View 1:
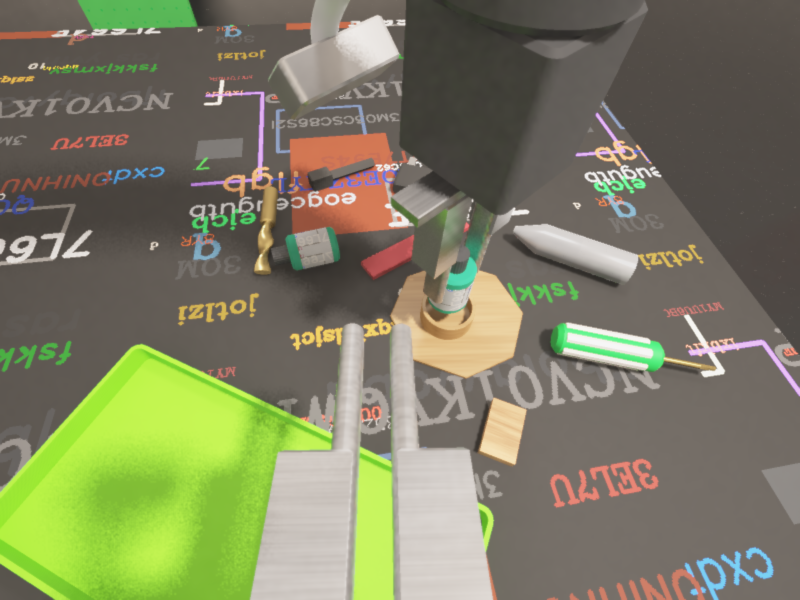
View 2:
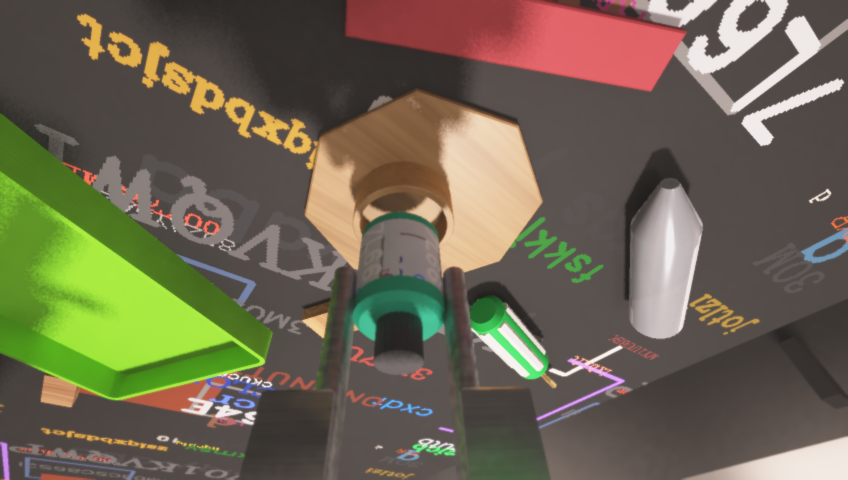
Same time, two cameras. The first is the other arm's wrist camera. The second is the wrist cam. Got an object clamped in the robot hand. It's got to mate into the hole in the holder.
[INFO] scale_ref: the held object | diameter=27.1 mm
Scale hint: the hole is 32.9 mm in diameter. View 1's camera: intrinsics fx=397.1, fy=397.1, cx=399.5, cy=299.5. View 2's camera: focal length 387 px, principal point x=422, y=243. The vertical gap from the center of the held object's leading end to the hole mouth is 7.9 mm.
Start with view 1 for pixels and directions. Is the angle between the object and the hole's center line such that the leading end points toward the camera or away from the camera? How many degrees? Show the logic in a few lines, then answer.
If it were straight, the object would be seen about 34° from end-on
It's seen about 34° from end-on
Its rear end leans 34 - 34 = 0°
So: 0°
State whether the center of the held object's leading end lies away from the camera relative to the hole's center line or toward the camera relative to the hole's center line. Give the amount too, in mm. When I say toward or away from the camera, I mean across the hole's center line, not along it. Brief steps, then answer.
View 1: leading end at x=446, y=298, hole at x=448, y=305
View 2: leading end at x=400, y=237, hole at x=403, y=227
Let g be the gap along the axis, d the offset away from view 1's camera, and s the offset to the right in view 1
s ≈ -2.6 mm
In view 1 it looks 4.5 mm out along the axis: 0.55 g + 0.84 d + 0.01 s = 4.5
In view 2 it looks 3.6 mm out along the axis: 0.68 g - 0.38 d + 0.63 s = 3.6
Solving: g = 7.8 mm, d = 0.3 mm
So: away, 0.3 mm
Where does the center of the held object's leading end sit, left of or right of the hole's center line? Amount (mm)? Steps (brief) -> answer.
Leading end at x=446, y=298, hole at x=448, y=305
Gap along the axis ≈ 7.9 mm
Pushed straight in, it lands at x=445, y=304
Its miss has a component of 3.8 px left
Scale that way ≈ 1.44 px/mm
Offset = 3.8 / 1.44 = 2.6 mm
So: left, 2.6 mm
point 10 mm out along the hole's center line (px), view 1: x=451, y=297
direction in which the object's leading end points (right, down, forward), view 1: [-0.04, 0.54, 0.84]
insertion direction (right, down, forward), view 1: [-0.04, 0.54, 0.84]
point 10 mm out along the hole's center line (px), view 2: x=403, y=246
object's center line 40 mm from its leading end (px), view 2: x=399, y=335
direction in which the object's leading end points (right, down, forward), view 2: [-0.03, -0.71, 0.71]
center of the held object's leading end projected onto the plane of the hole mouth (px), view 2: x=400, y=222
